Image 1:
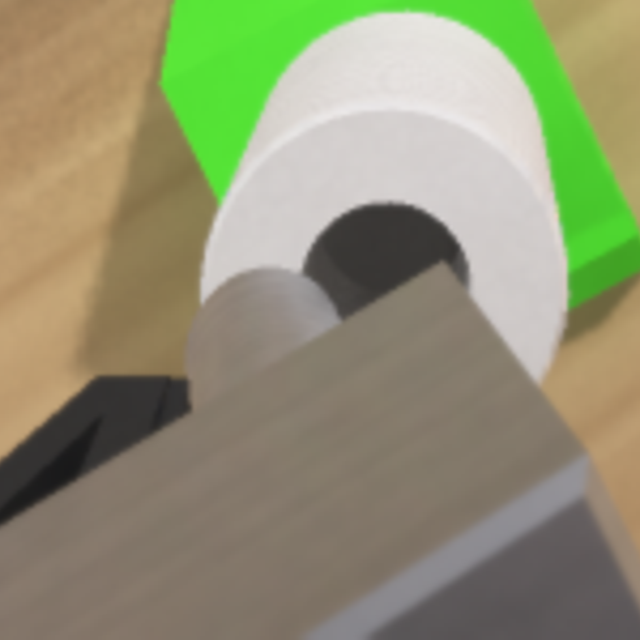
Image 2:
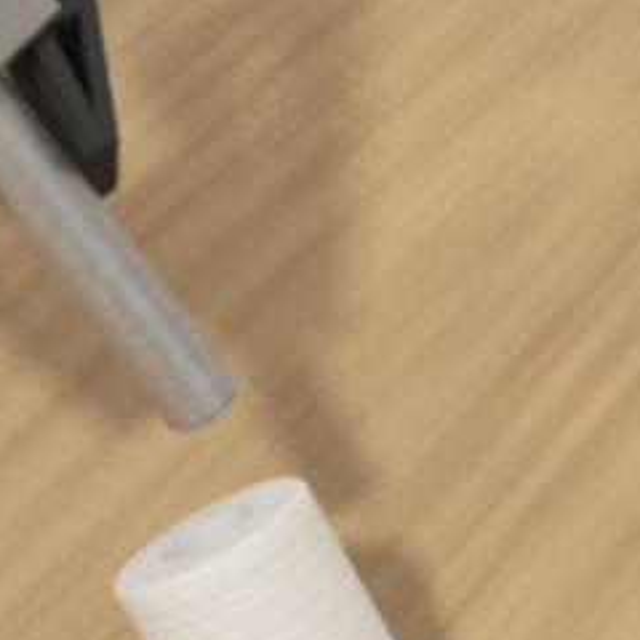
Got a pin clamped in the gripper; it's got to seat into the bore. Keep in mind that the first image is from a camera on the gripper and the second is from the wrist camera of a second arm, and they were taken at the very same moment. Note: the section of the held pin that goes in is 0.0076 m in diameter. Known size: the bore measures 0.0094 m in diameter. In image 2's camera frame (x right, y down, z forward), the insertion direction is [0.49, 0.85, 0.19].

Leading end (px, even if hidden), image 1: (264, 345)
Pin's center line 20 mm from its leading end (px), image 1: (293, 464)
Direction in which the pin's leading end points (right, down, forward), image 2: [0.58, 0.76, 0.29]
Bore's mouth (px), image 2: (207, 533)
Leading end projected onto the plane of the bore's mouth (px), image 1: (281, 285)
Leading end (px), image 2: (209, 411)
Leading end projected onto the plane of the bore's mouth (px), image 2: (260, 501)

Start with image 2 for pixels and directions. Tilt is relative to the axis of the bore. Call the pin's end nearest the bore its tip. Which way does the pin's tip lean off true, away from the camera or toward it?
Away

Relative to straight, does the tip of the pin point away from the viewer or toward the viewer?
away
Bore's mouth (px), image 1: (385, 290)

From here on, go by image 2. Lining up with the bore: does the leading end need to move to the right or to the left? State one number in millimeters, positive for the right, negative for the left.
-6

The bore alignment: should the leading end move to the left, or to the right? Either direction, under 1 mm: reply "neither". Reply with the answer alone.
Left
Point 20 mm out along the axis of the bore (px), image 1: (369, 431)
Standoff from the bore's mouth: 10 mm
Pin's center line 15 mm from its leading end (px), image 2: (110, 283)
